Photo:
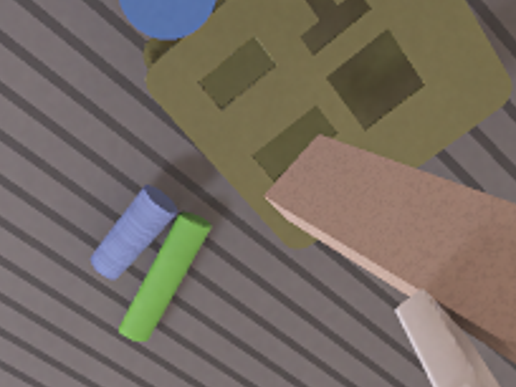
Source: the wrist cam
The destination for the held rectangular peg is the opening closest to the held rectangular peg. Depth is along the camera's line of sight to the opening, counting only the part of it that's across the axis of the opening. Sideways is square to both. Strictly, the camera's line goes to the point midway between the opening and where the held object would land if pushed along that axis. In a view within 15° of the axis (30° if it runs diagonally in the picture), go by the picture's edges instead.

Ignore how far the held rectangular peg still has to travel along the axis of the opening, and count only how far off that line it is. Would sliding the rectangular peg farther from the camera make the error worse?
Yes
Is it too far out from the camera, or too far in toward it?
Too far out from the camera, 5 mm.
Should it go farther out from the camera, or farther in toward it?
Farther in toward the camera, 5 mm.
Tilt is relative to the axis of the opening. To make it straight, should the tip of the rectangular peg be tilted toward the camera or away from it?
The tip should be tilted 4° toward the camera.
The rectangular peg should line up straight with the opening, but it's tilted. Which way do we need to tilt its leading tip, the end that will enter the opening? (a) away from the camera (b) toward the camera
b
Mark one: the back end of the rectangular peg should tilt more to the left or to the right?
left
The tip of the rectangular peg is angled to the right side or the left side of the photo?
It is angled to the left side.
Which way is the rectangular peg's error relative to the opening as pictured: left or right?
Right
